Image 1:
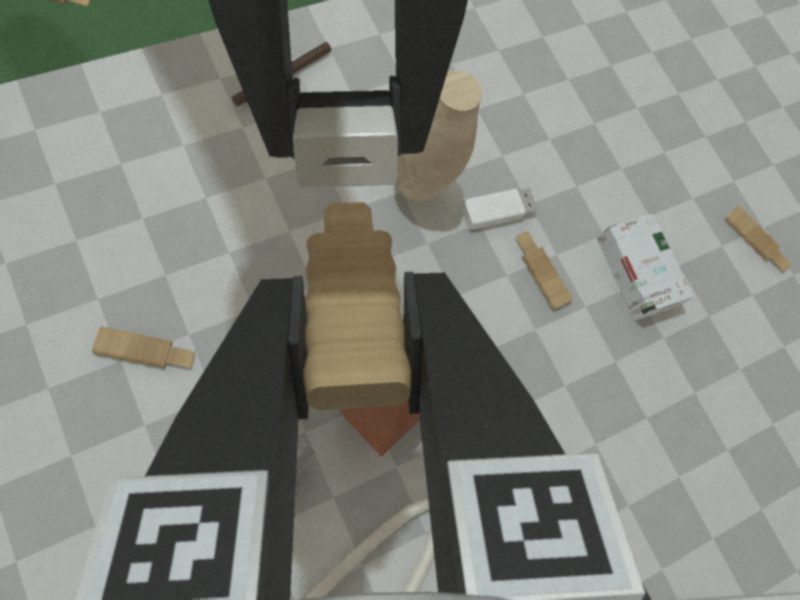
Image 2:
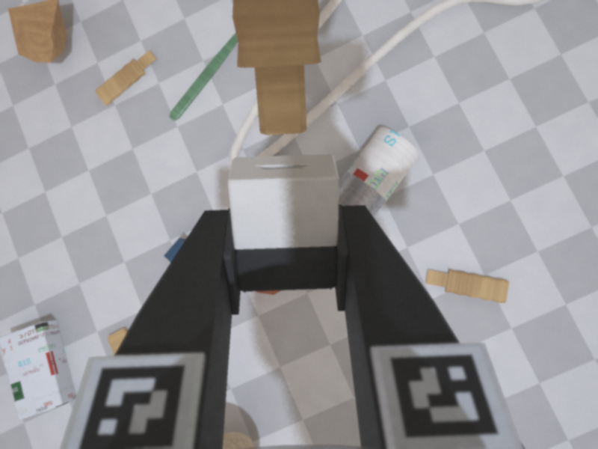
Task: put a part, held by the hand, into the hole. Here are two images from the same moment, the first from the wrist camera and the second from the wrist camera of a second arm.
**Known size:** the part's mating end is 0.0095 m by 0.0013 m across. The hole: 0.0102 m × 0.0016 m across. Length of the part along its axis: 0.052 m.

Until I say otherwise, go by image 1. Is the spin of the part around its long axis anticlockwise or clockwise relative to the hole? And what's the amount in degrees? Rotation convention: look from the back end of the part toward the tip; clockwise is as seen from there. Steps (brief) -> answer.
Across its tip, its midline runs from x=325, y=206 to x=368, y=204
Matched to the hole, that would run from x=325, y=206 to x=368, y=204
So it's rolled about 0°
Final answer: 0°
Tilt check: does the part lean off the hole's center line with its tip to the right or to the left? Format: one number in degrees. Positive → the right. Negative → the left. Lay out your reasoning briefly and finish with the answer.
Tip at x=347, y=205
50 mm back along its center line: x=358, y=384
If it were straight, that would be at x=349, y=371
The difference has a component of 8.6 px to the right
At about 6.98 px/mm, that's 8.6 / 6.98 = 1.2 mm
Its back end leans asin(1.2 / 50) = 1° that way, so its tip points to the left
Final answer: -1
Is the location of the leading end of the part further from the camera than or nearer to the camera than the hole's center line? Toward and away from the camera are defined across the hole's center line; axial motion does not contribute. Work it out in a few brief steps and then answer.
Image 1: tip at x=347, y=205, hole at x=346, y=161
Image 2: tip at x=283, y=133, hole at x=283, y=166
Let g be the gap along the axis, d the offset away from image 1's camera, and s the offset to the right in image 1
s ≈ 0.0 mm
In image 1 it looks 8.7 mm out along the axis: 0.42 g + 0.91 d = 8.7
In image 2 it looks 6.6 mm out along the axis: 0.91 g + 0.41 d + 0.02 s = 6.6
Solving: g = 3.7 mm, d = 7.8 mm
Final answer: Further
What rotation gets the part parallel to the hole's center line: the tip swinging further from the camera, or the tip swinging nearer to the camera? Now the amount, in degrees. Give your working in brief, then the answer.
Tip at x=347, y=205
50 mm back along its center line: x=358, y=384
If it were straight, that would be at x=349, y=371
The difference has a component of 12.8 px further from the camera
At about 5.2 px/mm, that's 12.8 / 5.2 = 2.5 mm
Its back end leans asin(2.5 / 50) = 3° that way, so its tip points nearer to the camera
Final answer: 3° further
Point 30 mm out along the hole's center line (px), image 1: x=347, y=239
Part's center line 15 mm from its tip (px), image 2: x=278, y=56
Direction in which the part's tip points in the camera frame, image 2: [0.05, 0.89, 0.45]
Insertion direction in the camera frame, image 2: [0.02, 0.87, 0.49]
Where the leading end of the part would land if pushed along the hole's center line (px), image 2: x=284, y=150
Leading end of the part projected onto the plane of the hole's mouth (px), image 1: x=347, y=196
